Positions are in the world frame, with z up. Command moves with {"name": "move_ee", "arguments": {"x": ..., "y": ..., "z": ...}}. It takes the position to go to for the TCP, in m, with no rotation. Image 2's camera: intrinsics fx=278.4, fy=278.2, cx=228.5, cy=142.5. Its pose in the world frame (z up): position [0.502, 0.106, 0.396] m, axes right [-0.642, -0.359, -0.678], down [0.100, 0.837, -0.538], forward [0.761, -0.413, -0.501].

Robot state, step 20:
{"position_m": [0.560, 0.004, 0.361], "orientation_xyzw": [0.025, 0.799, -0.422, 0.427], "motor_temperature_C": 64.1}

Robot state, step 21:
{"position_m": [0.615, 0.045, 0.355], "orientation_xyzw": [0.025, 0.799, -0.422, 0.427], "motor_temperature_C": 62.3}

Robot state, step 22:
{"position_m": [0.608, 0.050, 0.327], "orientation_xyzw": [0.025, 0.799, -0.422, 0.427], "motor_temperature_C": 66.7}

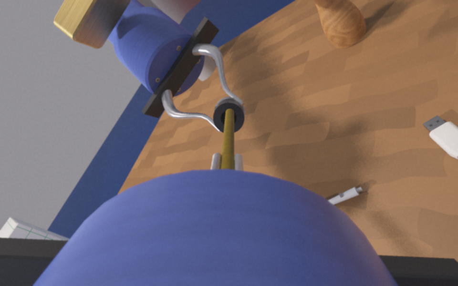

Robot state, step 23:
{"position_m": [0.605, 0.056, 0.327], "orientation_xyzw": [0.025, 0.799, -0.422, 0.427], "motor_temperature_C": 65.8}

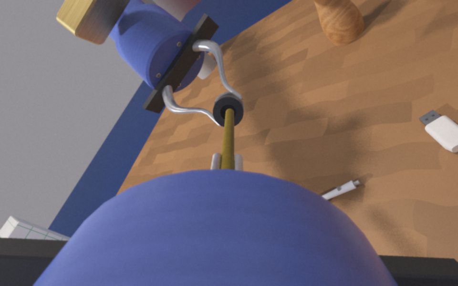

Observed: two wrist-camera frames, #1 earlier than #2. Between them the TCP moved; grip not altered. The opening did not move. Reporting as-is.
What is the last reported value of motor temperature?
65.8 C

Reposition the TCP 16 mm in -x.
{"name": "move_ee", "arguments": {"x": 0.589, "y": 0.056, "z": 0.327}}

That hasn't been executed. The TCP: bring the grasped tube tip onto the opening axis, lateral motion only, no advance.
{"name": "move_ee", "arguments": {"x": 0.606, "y": 0.058, "z": 0.327}}
